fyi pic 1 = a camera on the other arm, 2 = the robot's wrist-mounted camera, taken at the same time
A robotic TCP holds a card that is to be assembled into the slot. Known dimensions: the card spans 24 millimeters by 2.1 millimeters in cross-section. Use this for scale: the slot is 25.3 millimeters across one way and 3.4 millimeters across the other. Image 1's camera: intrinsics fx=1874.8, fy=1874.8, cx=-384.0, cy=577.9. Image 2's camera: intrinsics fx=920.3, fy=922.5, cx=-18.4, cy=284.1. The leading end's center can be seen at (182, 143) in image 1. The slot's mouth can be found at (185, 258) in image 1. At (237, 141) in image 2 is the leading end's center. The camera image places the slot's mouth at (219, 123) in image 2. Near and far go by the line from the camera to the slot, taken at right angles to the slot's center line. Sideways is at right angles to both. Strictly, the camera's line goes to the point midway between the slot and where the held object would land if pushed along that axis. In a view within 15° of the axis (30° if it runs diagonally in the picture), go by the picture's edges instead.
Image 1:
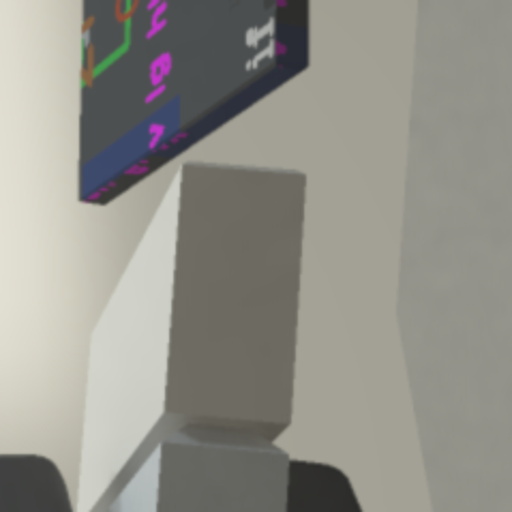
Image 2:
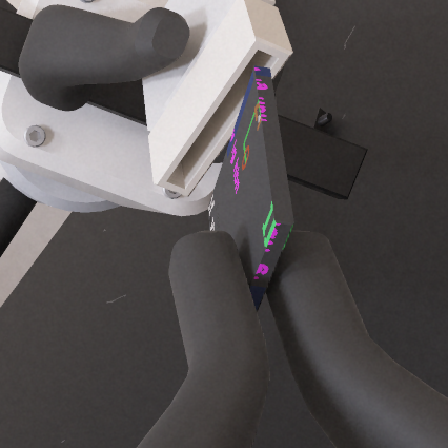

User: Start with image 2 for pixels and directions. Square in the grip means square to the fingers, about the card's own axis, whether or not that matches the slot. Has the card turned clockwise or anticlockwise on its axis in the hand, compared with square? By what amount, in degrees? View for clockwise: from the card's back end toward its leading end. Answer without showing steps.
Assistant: 5 degrees clockwise

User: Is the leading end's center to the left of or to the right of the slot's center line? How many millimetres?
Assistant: 1.9 mm right

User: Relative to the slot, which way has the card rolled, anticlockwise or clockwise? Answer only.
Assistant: Anticlockwise

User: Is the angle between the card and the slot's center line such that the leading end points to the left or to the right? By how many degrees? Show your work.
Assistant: Leading end at (237, 141)
30 mm back along its center line: (251, 289)
If it were straight, that would be at (271, 288)
The difference has a component of 19.5 px to the left
At about 8.92 px/mm, that's 19.5 / 8.92 = 2.2 mm
Its back end leans asin(2.2 / 30) = 4° that way, so its leading end points to the right
Final answer: 4 degrees right

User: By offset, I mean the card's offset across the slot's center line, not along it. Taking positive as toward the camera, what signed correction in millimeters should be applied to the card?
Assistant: -2.3 mm

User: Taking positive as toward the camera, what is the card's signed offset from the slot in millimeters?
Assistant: +2.3 mm
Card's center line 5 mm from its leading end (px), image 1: (183, 66)
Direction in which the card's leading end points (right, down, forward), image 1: [-0.06, 0.99, -0.14]
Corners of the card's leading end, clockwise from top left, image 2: (254, 64), (270, 67), (222, 207), (208, 205)
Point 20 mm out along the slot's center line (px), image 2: (236, 207)
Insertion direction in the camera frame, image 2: [0.07, -0.68, 0.73]
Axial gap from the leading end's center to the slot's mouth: 8.6 mm
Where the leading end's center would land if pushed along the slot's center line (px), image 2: (229, 107)
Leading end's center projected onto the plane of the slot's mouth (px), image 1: (172, 275)

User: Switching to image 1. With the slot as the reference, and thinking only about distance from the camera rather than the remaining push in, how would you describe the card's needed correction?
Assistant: Closer to the camera

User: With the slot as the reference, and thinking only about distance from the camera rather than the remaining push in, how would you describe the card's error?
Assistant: Further from the camera than the target
